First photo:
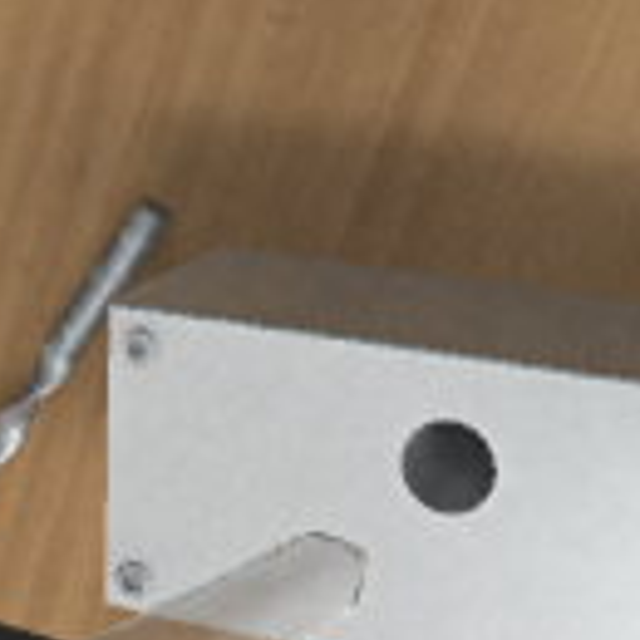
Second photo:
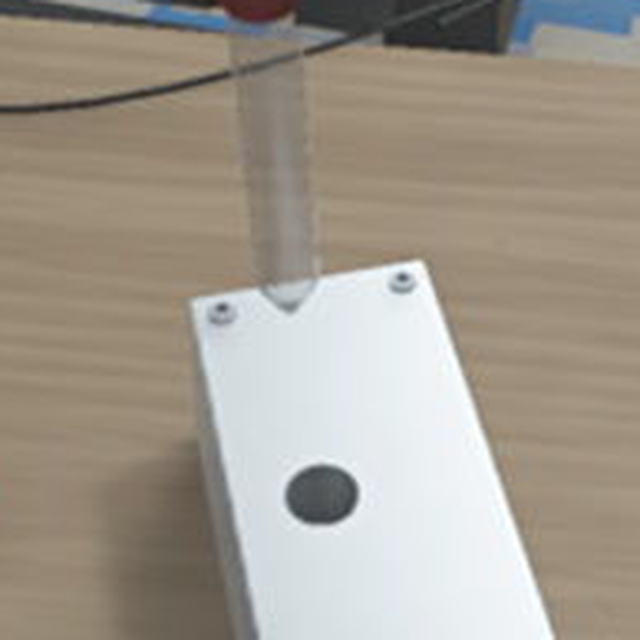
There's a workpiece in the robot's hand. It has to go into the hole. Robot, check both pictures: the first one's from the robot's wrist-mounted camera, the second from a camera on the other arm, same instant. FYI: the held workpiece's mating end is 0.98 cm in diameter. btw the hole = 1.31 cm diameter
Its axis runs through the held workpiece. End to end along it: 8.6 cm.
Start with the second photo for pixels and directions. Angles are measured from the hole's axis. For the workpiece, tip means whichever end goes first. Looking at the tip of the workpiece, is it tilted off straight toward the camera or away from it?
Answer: Away

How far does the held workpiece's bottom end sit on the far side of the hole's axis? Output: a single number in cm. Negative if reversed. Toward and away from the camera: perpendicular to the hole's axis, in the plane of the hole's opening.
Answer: 0.15

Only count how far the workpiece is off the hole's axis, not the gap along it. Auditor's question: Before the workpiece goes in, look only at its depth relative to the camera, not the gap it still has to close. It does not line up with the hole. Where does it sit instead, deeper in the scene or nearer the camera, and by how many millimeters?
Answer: Deeper in the scene, 1.5 mm

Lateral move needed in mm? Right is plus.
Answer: 5.2 mm

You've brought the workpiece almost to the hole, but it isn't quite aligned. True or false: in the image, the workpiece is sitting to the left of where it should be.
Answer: True

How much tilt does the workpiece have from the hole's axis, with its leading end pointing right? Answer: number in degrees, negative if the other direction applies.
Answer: 3

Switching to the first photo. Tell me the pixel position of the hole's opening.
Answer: (448,467)

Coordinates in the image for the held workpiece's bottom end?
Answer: (357,556)

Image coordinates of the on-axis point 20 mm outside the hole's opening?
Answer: (401,519)

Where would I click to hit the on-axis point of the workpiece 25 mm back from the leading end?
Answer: (239,621)

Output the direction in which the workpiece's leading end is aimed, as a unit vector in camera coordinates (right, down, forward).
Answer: [0.64, -0.16, 0.75]

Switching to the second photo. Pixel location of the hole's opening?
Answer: (322,494)

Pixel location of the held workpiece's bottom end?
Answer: (290,309)

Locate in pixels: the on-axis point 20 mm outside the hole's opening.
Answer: (322,416)

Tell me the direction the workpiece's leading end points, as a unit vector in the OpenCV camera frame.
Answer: [-0.02, 0.74, 0.68]

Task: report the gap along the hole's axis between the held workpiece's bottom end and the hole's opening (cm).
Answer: 4.40 cm

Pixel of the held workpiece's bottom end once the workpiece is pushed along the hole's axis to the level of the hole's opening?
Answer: (291,488)

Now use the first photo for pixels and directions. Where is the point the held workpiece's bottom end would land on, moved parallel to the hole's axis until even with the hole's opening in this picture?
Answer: (469,436)

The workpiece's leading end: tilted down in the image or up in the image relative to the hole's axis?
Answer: Down

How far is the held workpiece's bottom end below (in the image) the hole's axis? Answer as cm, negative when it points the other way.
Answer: -0.48
